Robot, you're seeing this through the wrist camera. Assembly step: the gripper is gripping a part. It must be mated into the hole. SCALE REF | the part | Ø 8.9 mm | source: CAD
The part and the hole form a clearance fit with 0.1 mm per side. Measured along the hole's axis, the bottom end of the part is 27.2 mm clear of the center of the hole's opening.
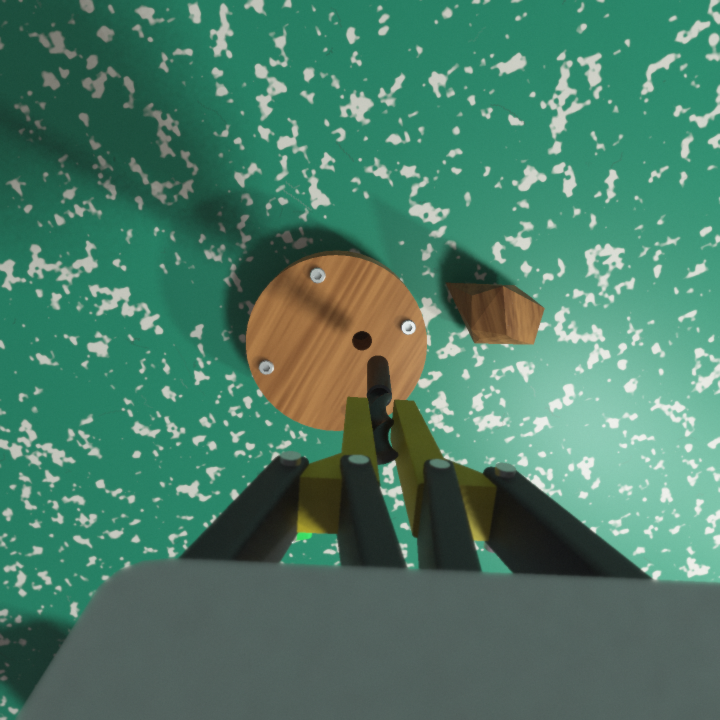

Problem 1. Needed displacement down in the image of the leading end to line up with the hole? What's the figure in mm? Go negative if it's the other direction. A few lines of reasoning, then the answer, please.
Leading end at [377, 365], hole at [362, 340]
Gap along the axis ≈ 27.2 mm
Pushed straight in, it lands at [374, 348]
Its miss has a component of 7.9 px down in the image
Scale that way ≈ 2.11 px/mm
Offset = 7.9 / 2.11 = 3.7 mm
=> -3.7
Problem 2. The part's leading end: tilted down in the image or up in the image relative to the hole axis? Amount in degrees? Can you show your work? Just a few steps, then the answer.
Leading end at [377, 365]
50 mm back along its center line: [380, 410]
If it were straight, that would be at [386, 407]
The difference has a component of 3.4 px down in the image
At about 2.85 px/mm, that's 3.4 / 2.85 = 1.2 mm
Its rear end leans asin(1.2 / 50) = 1° that way, so its leading end points up in the image
=> 1 degree up
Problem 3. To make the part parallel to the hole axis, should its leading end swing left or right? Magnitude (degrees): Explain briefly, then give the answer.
Leading end at [377, 365]
50 mm back along its center line: [380, 410]
If it were straight, that would be at [386, 407]
The difference has a component of 6.0 px left
At about 3.03 px/mm, that's 6.0 / 3.03 = 2.0 mm
Its rear end leans asin(2.0 / 50) = 2° that way, so its leading end points right
=> 2 degrees left
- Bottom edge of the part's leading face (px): [377, 373]
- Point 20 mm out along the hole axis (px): [363, 351]
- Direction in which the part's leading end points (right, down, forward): [0.01, -0.29, 0.96]
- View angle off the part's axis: 18 degrees
